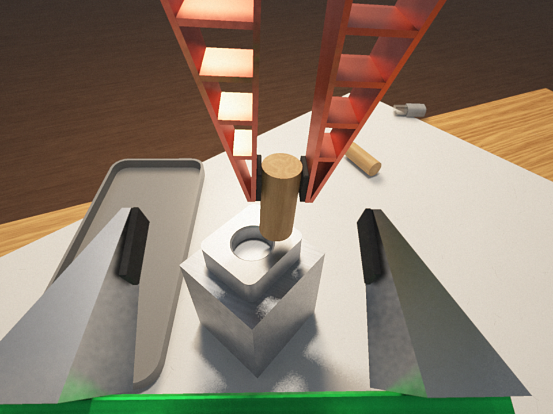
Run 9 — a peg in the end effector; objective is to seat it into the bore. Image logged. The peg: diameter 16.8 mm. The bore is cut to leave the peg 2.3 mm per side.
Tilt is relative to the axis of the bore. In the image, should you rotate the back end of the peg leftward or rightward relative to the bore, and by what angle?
Leftward, 3.4°

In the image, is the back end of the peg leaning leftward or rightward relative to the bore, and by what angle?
Rightward, 3.4°

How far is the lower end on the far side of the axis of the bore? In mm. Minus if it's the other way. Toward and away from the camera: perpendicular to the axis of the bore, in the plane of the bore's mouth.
0

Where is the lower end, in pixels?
[276, 228]

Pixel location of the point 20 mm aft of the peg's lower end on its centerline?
[278, 200]

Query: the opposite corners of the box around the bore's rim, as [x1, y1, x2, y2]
[231, 226, 273, 259]

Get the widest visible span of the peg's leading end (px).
34

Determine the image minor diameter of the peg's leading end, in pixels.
25

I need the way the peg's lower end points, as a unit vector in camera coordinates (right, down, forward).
[-0.06, 0.69, 0.72]

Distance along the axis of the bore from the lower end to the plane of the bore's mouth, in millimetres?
10 mm

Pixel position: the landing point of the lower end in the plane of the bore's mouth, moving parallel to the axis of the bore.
[275, 240]
